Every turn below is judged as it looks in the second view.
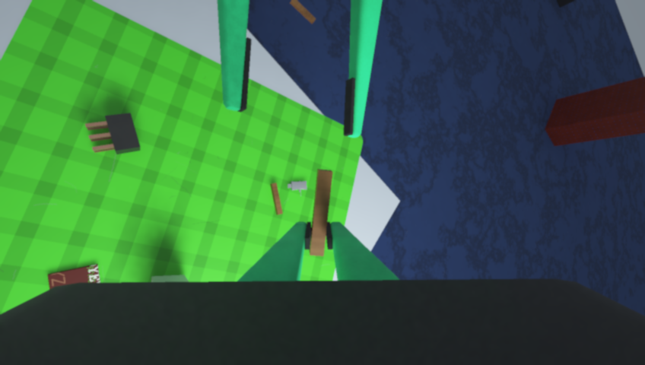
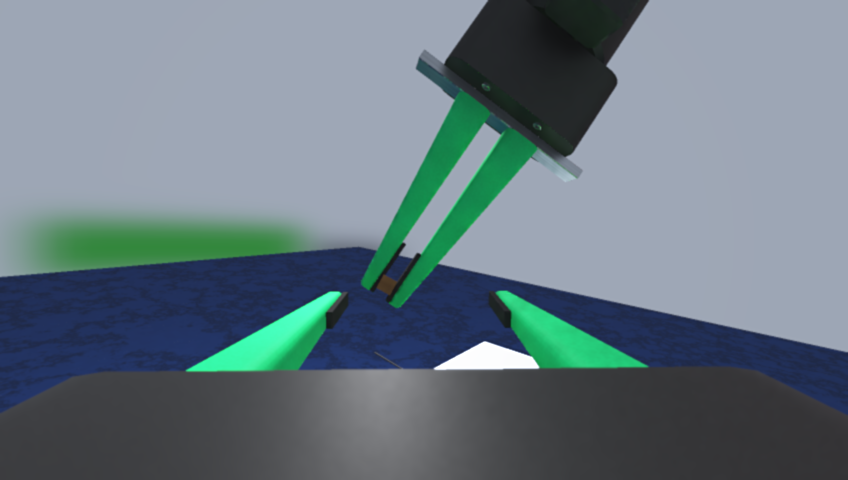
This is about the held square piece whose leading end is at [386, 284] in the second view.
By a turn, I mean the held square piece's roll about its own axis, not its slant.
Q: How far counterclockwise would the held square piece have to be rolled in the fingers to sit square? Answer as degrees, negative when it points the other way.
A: -5

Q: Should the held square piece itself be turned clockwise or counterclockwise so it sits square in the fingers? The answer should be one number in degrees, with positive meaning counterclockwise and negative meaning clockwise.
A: -5
